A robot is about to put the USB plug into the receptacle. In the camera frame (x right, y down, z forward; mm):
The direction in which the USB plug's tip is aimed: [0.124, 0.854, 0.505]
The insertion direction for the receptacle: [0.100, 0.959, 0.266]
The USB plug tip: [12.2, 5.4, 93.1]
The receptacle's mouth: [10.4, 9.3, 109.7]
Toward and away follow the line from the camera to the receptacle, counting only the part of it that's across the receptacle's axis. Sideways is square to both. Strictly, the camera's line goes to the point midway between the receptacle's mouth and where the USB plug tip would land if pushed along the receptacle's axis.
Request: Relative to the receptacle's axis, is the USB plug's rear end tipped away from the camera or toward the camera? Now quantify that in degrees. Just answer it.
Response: Toward, 15°

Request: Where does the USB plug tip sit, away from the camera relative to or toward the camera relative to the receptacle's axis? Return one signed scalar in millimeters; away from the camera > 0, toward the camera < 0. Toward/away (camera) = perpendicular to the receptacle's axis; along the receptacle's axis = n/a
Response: -14.7

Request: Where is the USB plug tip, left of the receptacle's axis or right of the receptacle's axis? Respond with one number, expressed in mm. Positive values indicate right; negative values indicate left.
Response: 3.8
